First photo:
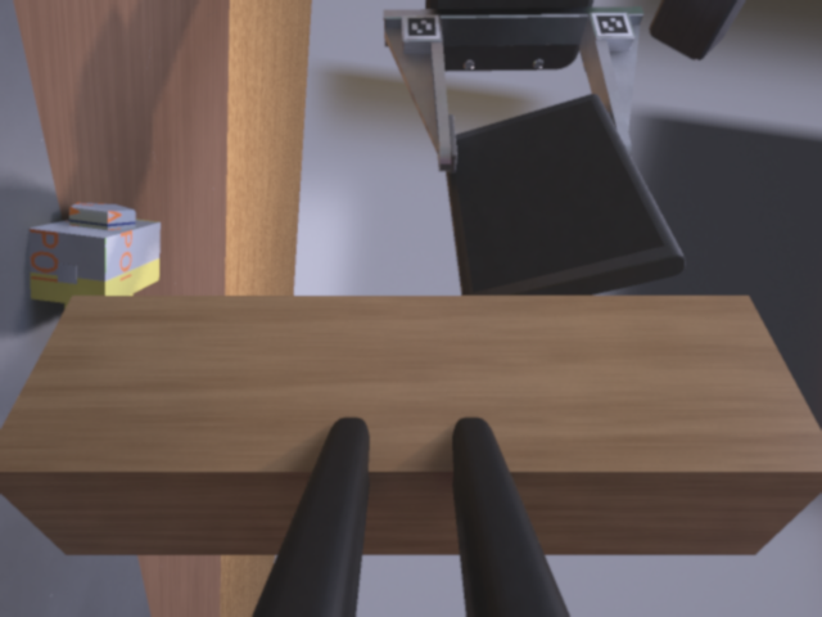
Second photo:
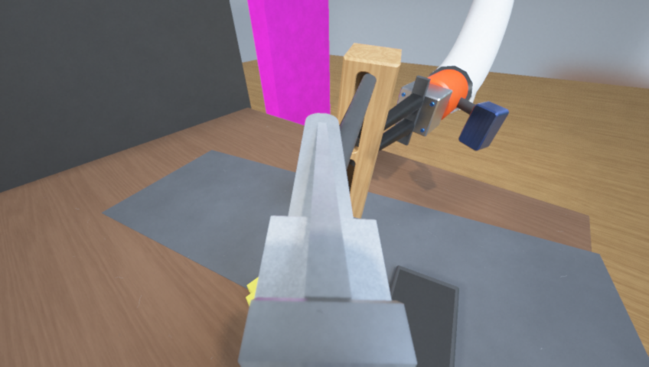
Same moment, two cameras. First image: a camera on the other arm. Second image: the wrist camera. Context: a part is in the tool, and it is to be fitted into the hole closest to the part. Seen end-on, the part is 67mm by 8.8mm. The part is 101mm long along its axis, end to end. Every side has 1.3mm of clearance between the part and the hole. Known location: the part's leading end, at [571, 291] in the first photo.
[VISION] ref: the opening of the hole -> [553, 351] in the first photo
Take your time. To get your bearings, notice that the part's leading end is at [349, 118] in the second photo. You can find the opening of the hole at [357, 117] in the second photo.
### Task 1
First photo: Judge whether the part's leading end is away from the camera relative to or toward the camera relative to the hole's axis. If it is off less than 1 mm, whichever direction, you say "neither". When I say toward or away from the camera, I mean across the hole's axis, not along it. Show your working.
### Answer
The first photo: tip at [571, 291], hole at [553, 351]
The second photo: tip at [349, 118], hole at [357, 117]
Let g be the gap along the axis, d the offset away from the first photo's camera, and s the offset to the right in the first photo
s ≈ 8.6 mm
In the first photo it looks 16.9 mm out along the axis: 0.79 g - 0.62 d + 0.02 s = 16.9
In the second photo it looks -4.8 mm across the axis (right is positive): -0.99 d + 0.16 s = -4.8
Solving: g = 26.1 mm, d = 6.2 mm
So: Away
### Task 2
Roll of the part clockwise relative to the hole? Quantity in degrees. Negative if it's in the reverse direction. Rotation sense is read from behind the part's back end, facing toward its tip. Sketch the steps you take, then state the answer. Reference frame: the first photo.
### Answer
Across its tip, its midline runs from [465, 316] to [685, 264]
Matched to the hole, that would run from [462, 293] to [679, 288]
So it's rolled about 18° clockwise
So: +18
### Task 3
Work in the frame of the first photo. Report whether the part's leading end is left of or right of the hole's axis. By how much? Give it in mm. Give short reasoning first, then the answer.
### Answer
Tip at [571, 291], hole at [553, 351]
Gap along the axis ≈ 26.2 mm
Pushed straight in, it lands at [588, 358]
Its miss has a component of 32.5 px right
Scale that way ≈ 3.78 px/mm
Offset = 32.5 / 3.78 = 8.6 mm
So: Right, 8.6 mm
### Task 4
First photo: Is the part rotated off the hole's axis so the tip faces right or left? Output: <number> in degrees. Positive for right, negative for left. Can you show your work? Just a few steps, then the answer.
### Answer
Tip at [571, 291]
50 mm back along its center line: [541, 195]
If it were straight, that would be at [546, 193]
The difference has a component of 5.2 px left
At about 2.86 px/mm, that's 5.2 / 2.86 = 1.8 mm
Its back end leans asin(1.8 / 50) = 2° that way, so its tip points right
So: +2
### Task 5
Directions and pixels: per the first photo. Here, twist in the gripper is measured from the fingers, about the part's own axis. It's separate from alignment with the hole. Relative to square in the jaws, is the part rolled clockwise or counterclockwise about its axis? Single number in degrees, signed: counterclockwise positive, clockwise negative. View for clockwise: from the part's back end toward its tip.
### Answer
-18
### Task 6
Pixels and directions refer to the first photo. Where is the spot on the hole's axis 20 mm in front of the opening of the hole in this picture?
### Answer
[542, 298]
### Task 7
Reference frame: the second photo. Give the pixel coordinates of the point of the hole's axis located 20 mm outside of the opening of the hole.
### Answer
[353, 128]
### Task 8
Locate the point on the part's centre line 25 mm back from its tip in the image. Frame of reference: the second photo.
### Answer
[341, 136]
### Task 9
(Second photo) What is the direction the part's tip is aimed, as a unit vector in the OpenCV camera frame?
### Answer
[0.27, -0.65, 0.71]
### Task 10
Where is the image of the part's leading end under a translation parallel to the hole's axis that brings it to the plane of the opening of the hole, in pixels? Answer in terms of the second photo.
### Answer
[355, 104]
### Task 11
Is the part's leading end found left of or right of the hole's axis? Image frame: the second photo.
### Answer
Left
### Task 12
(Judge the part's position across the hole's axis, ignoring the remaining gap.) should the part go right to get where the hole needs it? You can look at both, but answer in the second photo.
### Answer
yes
